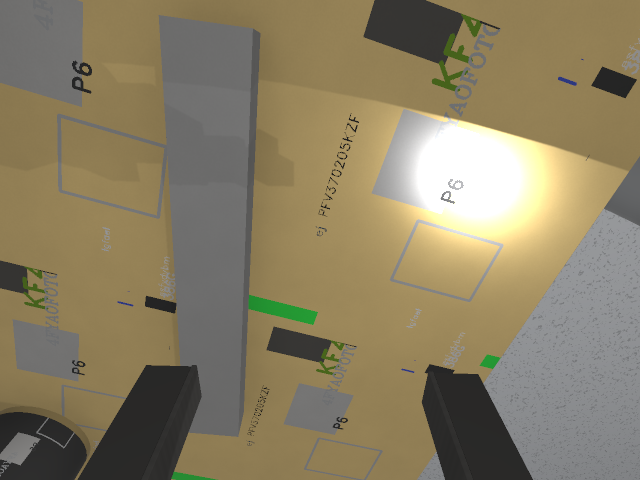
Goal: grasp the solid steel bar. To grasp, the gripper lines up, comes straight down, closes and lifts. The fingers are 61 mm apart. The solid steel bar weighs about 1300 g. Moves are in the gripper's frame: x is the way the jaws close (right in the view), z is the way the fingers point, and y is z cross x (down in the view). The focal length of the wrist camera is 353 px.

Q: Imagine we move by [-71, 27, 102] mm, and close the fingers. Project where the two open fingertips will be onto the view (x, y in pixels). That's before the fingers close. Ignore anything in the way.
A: [135, 270] and [244, 273]

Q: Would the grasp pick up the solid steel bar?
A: No.

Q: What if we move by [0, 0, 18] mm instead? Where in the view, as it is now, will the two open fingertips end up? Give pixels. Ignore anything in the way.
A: [217, 336] and [410, 341]

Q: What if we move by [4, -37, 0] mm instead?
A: [196, 262] and [465, 270]

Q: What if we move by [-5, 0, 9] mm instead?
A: [193, 354] and [400, 360]
